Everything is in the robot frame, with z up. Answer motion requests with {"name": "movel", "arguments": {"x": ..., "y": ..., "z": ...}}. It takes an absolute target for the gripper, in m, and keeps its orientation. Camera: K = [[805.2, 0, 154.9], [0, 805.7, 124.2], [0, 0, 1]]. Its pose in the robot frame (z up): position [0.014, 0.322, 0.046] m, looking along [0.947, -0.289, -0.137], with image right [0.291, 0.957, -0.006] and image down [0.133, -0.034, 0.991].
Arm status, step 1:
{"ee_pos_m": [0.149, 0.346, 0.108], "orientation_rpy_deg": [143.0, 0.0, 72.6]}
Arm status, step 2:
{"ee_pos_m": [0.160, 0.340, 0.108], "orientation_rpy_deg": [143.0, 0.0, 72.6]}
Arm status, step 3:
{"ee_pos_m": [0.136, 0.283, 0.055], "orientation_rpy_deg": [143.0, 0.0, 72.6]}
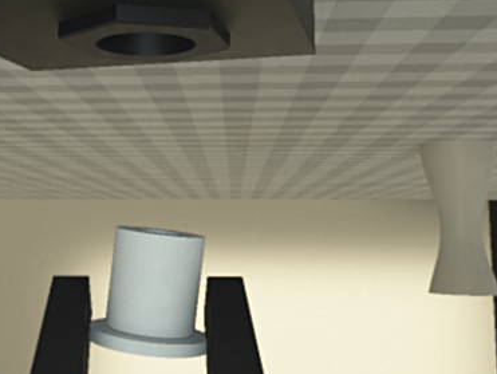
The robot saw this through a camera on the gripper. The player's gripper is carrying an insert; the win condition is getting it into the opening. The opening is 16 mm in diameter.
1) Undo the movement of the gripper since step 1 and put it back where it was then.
{"name": "movel", "arguments": {"x": 0.149, "y": 0.346, "z": 0.108}}

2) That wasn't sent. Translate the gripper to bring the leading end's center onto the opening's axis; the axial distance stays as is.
{"name": "movel", "arguments": {"x": 0.132, "y": 0.281, "z": 0.055}}
